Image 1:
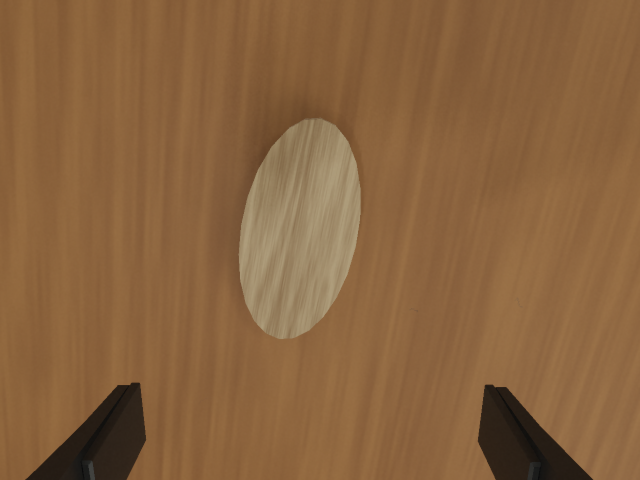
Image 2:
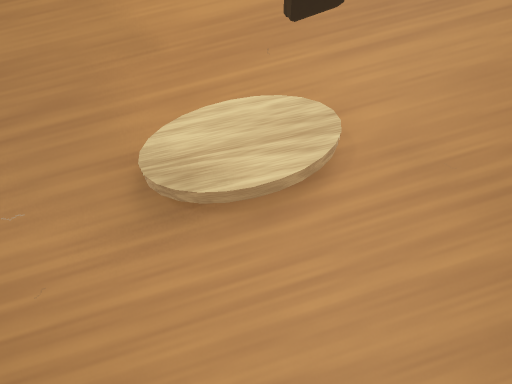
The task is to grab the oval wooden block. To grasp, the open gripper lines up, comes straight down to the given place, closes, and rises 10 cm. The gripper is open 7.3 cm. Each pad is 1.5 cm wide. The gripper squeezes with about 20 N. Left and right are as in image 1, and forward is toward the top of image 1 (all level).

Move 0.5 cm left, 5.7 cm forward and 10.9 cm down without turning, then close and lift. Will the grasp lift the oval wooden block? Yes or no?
No

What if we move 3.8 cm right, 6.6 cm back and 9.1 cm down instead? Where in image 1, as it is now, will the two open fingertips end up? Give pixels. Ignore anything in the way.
(317, 410) and (483, 411)

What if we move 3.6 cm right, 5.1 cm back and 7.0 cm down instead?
(312, 410) and (500, 411)

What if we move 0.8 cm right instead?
(180, 410) and (516, 412)

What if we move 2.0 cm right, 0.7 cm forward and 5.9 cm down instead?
(262, 278) and (482, 280)
